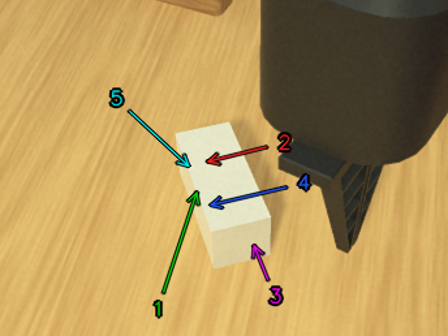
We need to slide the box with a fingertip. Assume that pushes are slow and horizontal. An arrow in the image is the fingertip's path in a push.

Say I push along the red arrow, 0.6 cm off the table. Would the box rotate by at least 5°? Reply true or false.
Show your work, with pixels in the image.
The push goes from [266, 147] to [208, 161].
In the image, it goes mostly left.
The center of mass is at [221, 193]. Projected to the push's height, it's at [222, 204].
The push's line passes above the center of mass.
Pushing left, above the center of mass, turns it counterclockwise.
Answer: true
